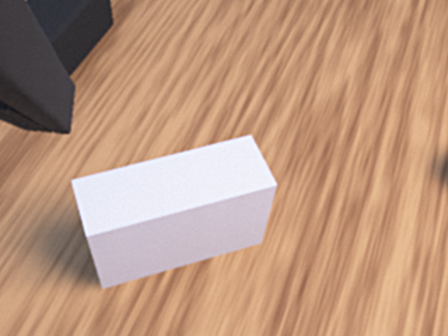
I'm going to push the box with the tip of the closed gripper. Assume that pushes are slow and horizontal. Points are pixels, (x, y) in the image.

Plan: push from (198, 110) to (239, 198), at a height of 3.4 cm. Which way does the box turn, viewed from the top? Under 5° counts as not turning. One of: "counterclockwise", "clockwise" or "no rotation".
clockwise
